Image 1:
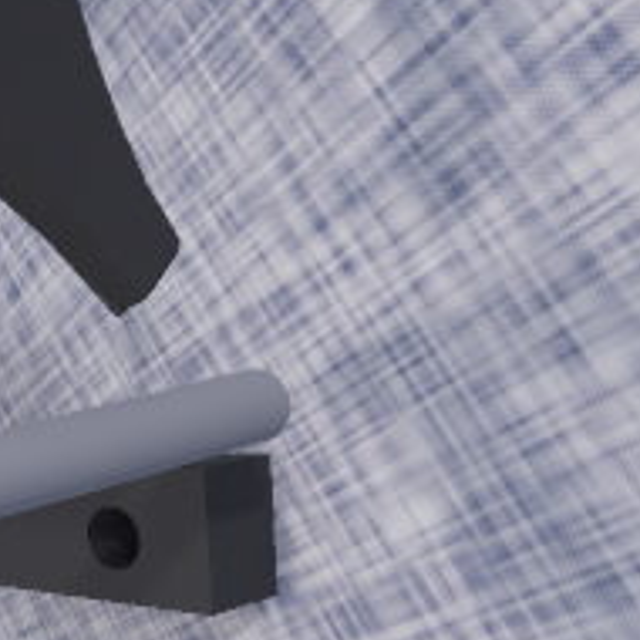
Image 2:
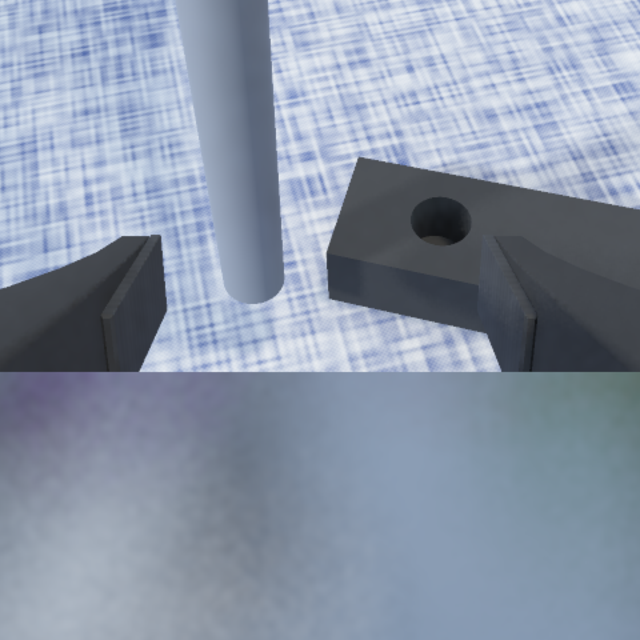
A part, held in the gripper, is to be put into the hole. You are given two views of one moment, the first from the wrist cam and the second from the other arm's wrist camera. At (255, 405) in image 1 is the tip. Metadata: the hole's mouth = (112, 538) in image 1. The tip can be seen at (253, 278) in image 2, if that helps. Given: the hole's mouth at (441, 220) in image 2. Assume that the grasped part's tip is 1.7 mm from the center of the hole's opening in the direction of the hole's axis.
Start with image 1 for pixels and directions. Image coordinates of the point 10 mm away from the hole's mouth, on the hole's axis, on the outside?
(73, 548)
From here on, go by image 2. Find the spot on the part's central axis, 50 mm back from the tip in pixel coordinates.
(230, 71)
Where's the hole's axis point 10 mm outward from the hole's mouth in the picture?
(445, 189)
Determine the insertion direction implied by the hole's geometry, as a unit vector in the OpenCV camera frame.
[0.03, 0.54, 0.84]
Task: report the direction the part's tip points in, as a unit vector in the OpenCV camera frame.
[-0.01, 0.57, 0.82]
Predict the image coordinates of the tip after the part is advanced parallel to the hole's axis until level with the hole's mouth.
(254, 283)
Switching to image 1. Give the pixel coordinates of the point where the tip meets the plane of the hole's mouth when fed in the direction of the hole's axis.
(263, 404)
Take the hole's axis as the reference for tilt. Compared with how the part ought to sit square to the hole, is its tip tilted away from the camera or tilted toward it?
Toward it
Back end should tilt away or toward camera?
toward
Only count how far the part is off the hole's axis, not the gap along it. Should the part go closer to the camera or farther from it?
Farther
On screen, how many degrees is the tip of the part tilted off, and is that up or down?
2°, up
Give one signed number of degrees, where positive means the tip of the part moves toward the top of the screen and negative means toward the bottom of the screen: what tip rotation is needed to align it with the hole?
-2
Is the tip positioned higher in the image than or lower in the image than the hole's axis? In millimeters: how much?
Higher, 16 mm
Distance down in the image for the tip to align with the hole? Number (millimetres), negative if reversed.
16
